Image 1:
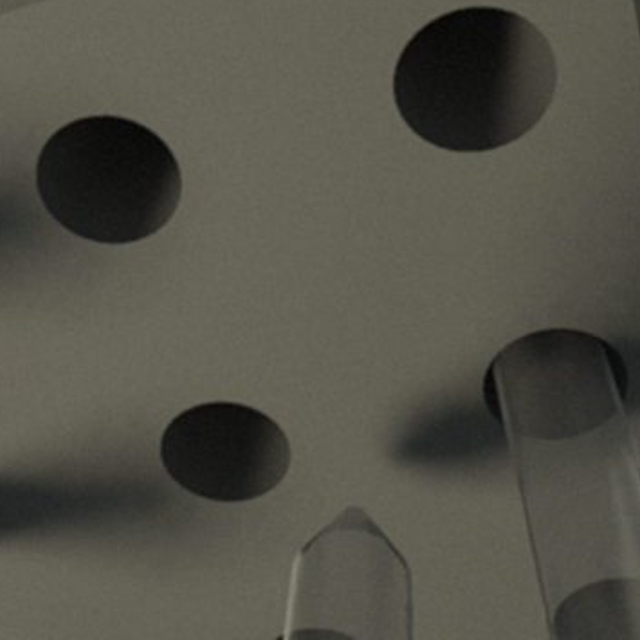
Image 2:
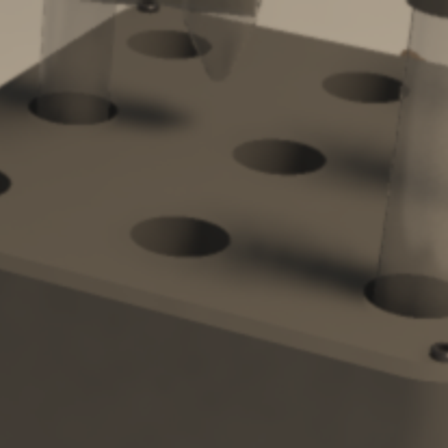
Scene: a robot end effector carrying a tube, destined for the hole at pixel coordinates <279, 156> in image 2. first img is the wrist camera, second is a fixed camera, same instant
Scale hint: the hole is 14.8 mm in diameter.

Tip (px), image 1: (354, 517)
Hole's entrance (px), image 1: (225, 453)
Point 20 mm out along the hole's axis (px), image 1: (212, 589)
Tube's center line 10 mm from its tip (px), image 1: (351, 577)
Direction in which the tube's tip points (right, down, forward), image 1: [0.18, -0.35, 0.92]
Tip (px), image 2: (218, 76)
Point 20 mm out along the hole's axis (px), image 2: (292, 35)
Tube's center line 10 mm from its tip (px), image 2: (219, 20)
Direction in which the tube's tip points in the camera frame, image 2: [0.04, 0.75, 0.66]
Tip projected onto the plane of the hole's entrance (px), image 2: (213, 129)
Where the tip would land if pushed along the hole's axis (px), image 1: (352, 459)

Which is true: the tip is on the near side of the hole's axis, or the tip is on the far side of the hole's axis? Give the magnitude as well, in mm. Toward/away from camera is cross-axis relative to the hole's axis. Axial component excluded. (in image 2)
9.2 mm to the far side

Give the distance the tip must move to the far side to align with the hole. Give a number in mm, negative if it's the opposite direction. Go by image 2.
-9.2

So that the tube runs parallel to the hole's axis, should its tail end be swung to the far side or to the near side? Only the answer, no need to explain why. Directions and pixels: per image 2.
Far side

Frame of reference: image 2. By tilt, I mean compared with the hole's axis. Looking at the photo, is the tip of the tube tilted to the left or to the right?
To the right.

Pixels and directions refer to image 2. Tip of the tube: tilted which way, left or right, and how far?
3° to the right
